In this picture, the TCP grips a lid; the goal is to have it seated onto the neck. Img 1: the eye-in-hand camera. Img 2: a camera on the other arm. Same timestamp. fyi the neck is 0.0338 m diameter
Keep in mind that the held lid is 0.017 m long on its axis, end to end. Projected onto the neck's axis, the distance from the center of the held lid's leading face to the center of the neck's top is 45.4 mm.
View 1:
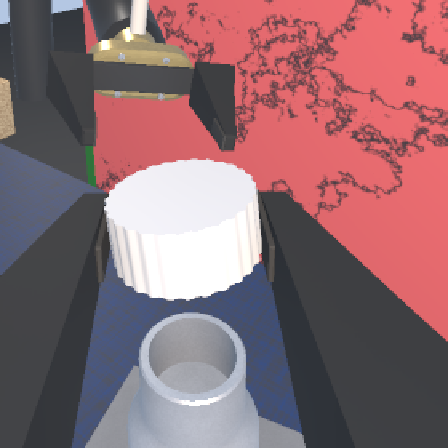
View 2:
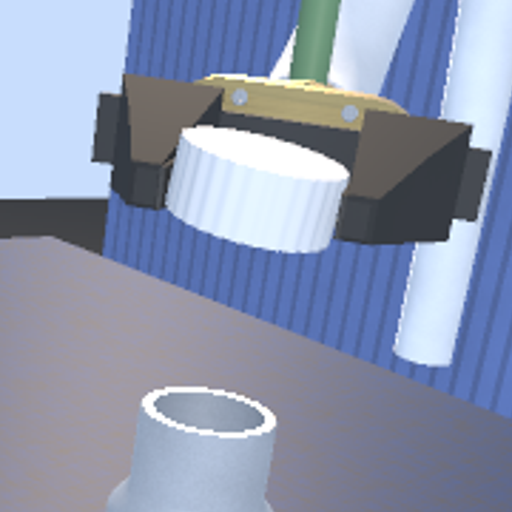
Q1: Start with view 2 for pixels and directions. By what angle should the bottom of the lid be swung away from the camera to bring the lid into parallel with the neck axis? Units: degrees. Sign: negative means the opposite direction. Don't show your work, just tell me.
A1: -5

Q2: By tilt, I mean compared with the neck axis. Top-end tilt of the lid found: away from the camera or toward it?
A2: The top end is tilted 5° toward the camera.

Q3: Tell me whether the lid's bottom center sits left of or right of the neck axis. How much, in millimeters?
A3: right, 1.9 mm

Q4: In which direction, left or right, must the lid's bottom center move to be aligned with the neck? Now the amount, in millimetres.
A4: left, 1.9 mm

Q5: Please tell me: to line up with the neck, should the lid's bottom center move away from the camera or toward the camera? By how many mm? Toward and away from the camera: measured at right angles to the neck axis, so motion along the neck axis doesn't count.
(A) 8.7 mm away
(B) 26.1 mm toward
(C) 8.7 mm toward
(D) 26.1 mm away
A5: C

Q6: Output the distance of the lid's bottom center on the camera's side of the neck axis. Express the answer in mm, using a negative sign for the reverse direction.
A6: -8.7

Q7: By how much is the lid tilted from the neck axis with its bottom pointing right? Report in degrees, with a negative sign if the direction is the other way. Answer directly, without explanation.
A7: -6

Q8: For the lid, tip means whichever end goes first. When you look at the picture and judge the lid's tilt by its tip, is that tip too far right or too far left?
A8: The tip is too far left.

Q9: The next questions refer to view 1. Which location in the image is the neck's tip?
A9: x=192, y=352

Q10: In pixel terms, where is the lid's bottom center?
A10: x=187, y=248

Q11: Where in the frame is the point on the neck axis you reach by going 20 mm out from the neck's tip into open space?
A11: x=191, y=300

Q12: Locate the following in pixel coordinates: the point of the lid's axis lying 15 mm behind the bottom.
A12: x=180, y=198

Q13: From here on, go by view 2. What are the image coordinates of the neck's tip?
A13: x=208, y=410

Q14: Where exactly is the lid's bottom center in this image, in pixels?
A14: x=246, y=221

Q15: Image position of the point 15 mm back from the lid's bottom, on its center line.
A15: x=263, y=160

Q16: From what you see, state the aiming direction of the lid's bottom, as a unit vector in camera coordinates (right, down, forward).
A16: [-0.22, 0.88, 0.41]

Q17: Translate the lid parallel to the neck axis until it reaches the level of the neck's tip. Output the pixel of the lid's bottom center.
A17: x=218, y=400

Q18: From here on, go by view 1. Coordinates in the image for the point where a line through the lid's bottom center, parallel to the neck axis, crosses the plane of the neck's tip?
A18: x=189, y=377
